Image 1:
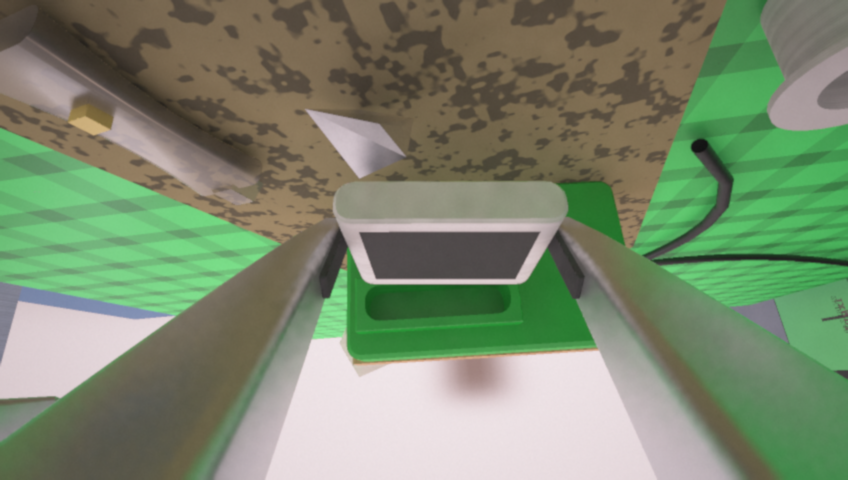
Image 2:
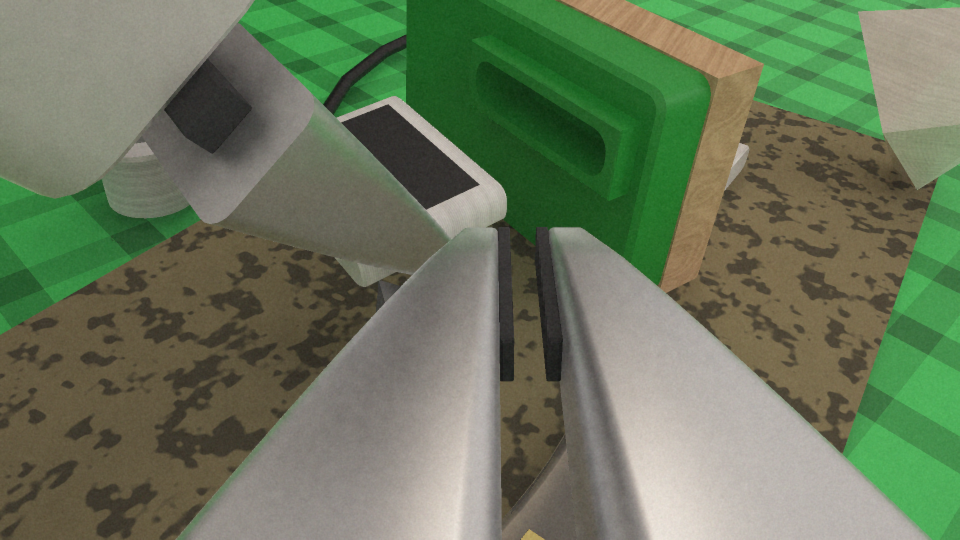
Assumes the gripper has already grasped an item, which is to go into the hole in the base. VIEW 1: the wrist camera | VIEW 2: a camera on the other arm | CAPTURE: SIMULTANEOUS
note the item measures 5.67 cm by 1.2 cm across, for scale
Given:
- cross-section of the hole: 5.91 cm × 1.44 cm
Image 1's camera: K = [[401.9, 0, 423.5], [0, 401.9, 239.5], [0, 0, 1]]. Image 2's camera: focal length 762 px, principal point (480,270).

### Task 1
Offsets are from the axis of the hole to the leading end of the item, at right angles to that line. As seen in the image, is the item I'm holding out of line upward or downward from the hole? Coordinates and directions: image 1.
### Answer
upward

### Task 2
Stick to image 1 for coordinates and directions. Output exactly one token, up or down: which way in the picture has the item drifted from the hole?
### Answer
up

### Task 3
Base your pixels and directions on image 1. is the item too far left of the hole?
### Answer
no

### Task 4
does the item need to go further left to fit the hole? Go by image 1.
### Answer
yes

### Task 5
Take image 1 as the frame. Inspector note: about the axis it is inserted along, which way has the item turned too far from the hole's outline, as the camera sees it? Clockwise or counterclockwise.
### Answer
clockwise

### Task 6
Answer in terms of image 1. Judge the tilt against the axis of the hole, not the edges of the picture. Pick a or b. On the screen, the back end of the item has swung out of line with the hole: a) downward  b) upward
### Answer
b

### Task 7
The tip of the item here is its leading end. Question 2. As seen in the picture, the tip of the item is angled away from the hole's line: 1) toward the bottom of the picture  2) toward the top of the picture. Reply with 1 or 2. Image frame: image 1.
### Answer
1

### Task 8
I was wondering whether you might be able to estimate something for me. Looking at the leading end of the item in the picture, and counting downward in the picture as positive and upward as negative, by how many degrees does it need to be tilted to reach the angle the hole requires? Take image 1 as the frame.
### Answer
-7°
